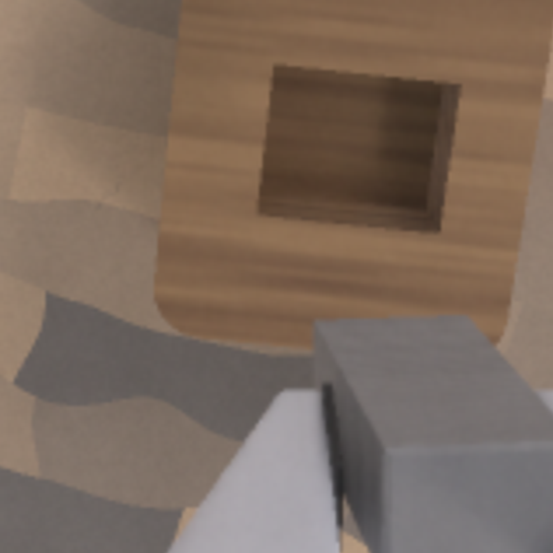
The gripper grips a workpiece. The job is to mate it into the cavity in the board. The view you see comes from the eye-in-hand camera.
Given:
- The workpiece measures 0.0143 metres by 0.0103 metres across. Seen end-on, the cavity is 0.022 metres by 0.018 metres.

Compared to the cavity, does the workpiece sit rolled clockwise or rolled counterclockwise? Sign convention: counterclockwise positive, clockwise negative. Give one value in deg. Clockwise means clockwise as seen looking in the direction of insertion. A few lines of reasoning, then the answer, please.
Across its tip, its midline runs from (317, 371) to (457, 366)
Matched to the cavity, that would run from (318, 364) to (457, 373)
So it's rolled about 6° counterclockwise
Answer: 6
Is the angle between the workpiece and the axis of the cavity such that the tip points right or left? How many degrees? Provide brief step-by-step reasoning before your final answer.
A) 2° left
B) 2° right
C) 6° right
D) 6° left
Tip at (388, 368)
30 mm back along its center line: (472, 499)
If it were straight, that would be at (428, 498)
The difference has a component of 43.4 px right
At about 13.44 px/mm, that's 43.4 / 13.44 = 3.2 mm
Its rear end leans asin(3.2 / 30) = 6° that way, so its tip points left
Answer: D
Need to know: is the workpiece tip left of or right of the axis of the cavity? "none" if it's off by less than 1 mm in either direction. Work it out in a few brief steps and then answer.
Tip at (388, 368), cavity at (357, 150)
Gap along the axis ≈ 42.6 mm
Pushed straight in, it lands at (352, 254)
Its miss has a component of 3.7 px left
Scale that way ≈ 8.42 px/mm
Offset = 3.7 / 8.42 = 0.4 mm
Answer: none
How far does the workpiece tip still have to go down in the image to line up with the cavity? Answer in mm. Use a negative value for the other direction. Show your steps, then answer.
Tip at (388, 368), cavity at (357, 150)
Gap along the axis ≈ 42.6 mm
Pushed straight in, it lands at (352, 254)
Its miss has a component of 104.3 px down in the image
Scale that way ≈ 8.23 px/mm
Offset = 104.3 / 8.23 = 12.7 mm
Answer: -12.7
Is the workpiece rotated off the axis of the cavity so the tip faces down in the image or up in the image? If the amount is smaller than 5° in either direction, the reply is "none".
none
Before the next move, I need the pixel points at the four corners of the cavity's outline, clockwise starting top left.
(273, 64), (461, 84), (439, 234), (256, 215)
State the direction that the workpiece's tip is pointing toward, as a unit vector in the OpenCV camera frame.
[-0.12, -0.25, 0.96]
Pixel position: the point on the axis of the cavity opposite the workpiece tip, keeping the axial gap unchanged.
(396, 236)
